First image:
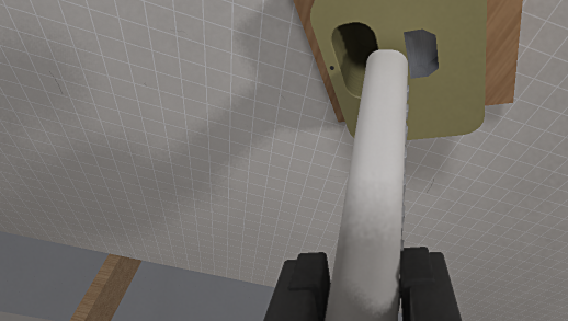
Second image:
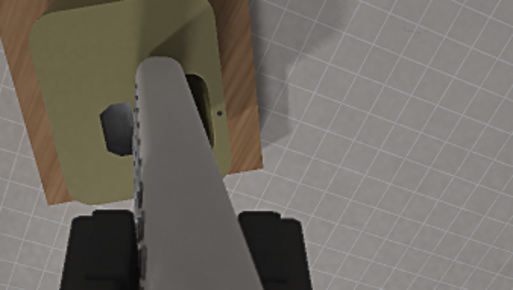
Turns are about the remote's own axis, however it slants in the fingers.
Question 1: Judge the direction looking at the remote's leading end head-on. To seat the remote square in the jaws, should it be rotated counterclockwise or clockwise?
Clockwise
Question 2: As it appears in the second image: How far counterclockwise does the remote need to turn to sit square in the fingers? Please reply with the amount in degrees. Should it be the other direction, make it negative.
4
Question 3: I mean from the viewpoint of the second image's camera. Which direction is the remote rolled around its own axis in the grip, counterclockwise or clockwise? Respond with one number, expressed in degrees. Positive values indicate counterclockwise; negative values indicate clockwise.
-4
